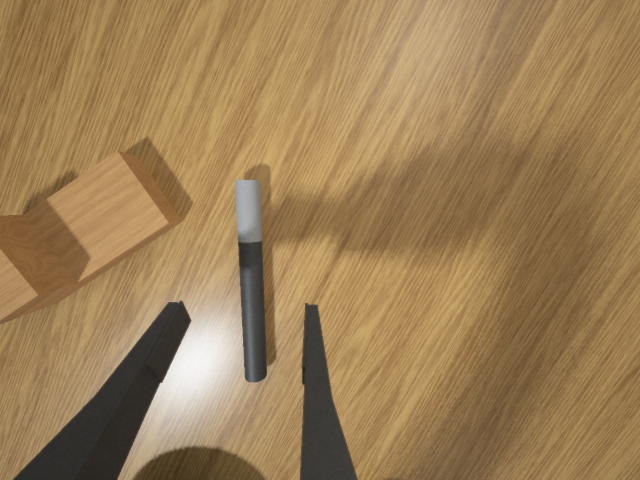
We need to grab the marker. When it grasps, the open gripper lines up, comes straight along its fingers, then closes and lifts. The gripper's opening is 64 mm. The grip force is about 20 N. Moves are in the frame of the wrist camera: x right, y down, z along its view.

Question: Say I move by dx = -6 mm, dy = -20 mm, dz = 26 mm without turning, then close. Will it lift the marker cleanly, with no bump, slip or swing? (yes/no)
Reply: no

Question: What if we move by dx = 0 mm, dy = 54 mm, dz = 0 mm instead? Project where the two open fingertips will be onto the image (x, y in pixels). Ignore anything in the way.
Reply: (187, 409) and (305, 410)
